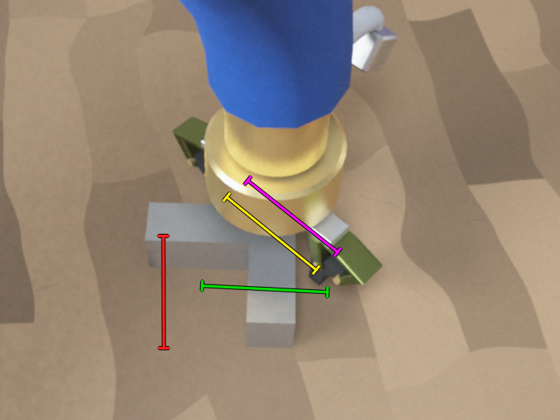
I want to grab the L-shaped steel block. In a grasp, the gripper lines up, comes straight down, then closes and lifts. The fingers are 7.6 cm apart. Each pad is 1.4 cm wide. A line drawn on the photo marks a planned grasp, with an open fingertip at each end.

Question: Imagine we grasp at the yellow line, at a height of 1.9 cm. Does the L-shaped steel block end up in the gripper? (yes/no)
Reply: no
